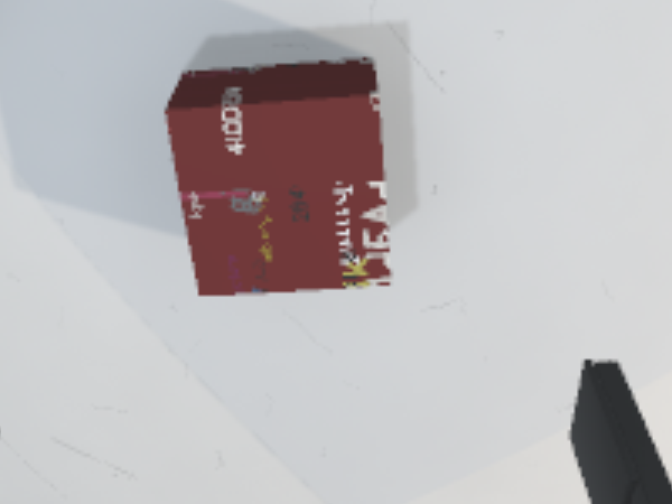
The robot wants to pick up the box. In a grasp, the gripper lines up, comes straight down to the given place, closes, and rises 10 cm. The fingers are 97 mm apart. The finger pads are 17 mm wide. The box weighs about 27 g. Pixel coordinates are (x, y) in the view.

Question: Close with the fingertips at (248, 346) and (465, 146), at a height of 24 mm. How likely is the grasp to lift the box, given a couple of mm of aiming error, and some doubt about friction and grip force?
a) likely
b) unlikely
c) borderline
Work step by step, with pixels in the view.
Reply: Way in: clear.
The fingers overlap it by 6 mm from their tips.
They meet a corner or a slope.
That's too steep for friction to hold.
Answer: b
